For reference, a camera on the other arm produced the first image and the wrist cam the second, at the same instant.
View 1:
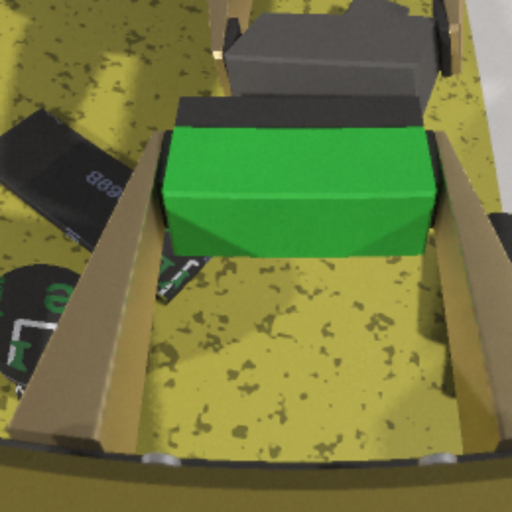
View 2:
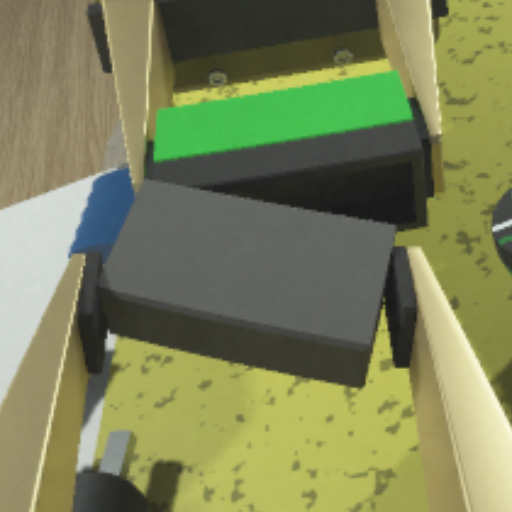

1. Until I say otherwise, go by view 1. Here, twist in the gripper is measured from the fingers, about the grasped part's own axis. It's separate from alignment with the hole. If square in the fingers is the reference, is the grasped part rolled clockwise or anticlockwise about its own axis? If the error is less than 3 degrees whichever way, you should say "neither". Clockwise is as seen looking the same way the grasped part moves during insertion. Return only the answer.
neither

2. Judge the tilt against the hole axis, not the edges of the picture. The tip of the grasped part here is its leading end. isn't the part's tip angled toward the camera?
yes

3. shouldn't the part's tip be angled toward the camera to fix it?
no

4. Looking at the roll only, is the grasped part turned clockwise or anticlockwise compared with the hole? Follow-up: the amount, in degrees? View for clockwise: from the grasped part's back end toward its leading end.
clockwise, 9 degrees

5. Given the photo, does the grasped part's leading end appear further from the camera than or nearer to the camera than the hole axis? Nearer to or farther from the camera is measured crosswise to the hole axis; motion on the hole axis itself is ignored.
nearer

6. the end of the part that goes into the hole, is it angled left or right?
left

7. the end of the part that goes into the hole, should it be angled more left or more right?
right
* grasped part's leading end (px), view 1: (319, 89)
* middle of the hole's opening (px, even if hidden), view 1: (299, 129)
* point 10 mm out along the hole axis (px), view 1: (299, 99)
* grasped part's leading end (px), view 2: (269, 224)
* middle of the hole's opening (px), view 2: (294, 212)
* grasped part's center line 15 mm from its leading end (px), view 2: (246, 294)
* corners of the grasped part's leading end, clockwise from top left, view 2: (150, 179), (392, 224), (386, 266), (157, 222)
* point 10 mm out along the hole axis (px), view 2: (298, 249)
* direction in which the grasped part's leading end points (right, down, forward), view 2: [0.28, -0.63, 0.73]
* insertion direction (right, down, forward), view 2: [-0.02, -0.48, 0.88]
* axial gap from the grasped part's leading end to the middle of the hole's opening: 7.7 mm
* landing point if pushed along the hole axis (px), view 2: (266, 196)
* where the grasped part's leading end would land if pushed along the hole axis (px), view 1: (320, 112)

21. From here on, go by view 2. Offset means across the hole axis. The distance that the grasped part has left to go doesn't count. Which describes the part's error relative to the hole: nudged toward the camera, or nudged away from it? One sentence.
It's nudged toward the camera.

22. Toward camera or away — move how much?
4.5 mm away from the camera.
